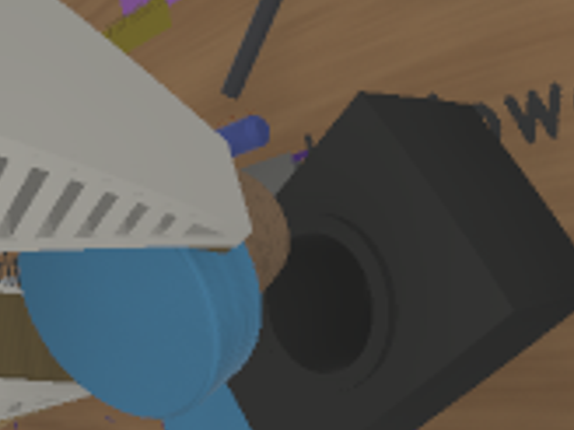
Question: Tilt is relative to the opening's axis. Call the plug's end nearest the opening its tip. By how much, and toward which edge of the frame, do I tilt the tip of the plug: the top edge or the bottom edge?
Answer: 17.5° toward the bottom edge

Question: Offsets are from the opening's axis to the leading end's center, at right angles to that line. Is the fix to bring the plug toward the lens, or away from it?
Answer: Away from the lens, 4.4 mm.

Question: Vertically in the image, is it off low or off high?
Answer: High

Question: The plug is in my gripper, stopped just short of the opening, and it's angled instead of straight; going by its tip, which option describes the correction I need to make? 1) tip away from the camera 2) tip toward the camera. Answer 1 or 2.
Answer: 2
